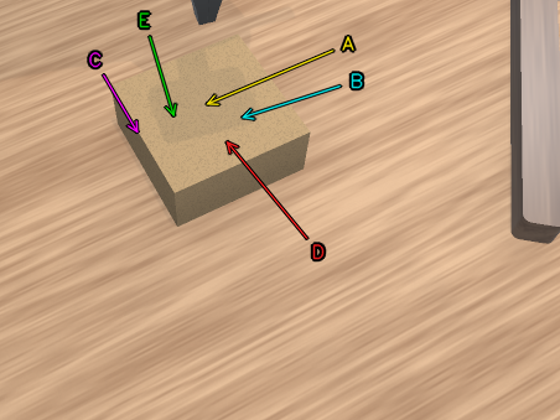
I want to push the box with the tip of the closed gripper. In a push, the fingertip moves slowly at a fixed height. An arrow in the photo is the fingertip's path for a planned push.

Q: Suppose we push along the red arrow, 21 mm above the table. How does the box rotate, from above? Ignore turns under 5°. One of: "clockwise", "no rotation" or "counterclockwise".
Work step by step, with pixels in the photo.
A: The push goes from [306, 238] to [227, 142].
In the photo, it goes mostly up.
The center of mass is at [208, 127]. Projected to the push's height, it's at [208, 120].
The push's line passes through the center of mass.
Pushing up, through the center of mass, slides it with almost no turn.
Answer: no rotation
